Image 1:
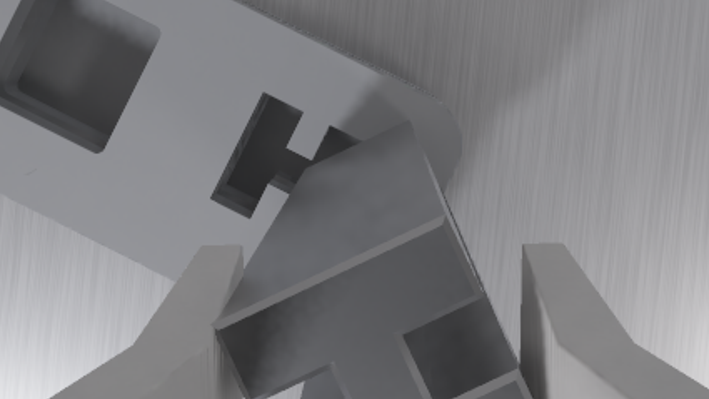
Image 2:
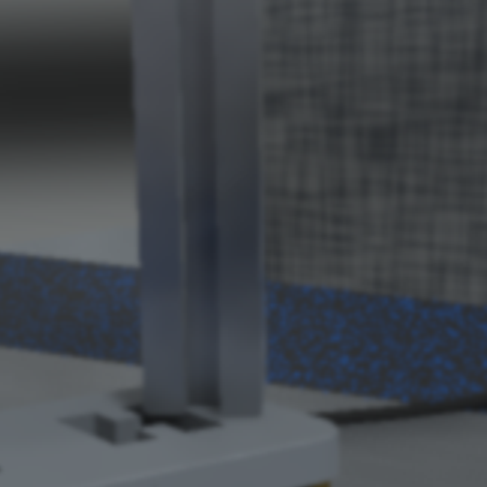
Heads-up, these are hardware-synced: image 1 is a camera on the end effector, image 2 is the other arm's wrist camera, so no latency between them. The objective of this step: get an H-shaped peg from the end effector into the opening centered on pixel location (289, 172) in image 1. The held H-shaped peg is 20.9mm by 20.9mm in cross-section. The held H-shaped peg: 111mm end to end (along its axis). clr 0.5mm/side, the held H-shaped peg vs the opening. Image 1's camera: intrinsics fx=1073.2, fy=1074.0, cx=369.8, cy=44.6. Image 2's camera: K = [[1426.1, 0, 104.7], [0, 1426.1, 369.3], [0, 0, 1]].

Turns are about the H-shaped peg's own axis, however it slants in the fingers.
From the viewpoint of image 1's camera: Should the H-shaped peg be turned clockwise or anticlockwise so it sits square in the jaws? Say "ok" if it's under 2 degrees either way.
Clockwise
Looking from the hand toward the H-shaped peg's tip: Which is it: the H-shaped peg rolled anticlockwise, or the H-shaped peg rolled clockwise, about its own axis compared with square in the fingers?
Anticlockwise
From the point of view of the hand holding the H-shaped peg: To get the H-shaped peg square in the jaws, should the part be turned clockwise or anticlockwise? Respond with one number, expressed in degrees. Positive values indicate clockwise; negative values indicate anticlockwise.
+25
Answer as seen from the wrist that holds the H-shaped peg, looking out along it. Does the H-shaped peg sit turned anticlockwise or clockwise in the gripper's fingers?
Anticlockwise
